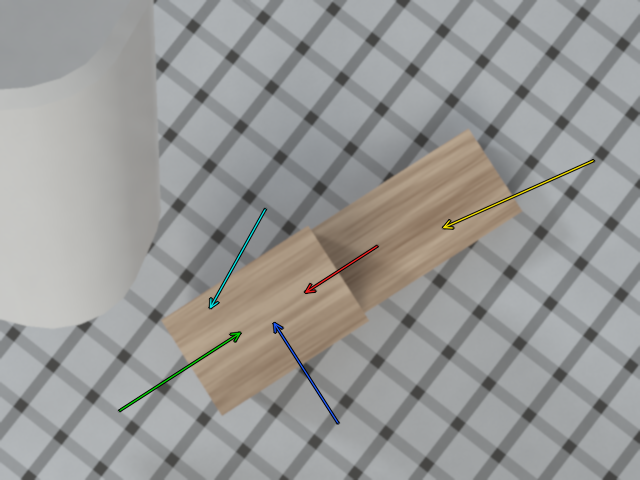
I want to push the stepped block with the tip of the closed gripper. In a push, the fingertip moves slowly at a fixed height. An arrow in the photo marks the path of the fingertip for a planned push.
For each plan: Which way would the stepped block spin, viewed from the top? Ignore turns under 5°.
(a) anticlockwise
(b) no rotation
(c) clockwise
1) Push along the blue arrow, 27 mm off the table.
c
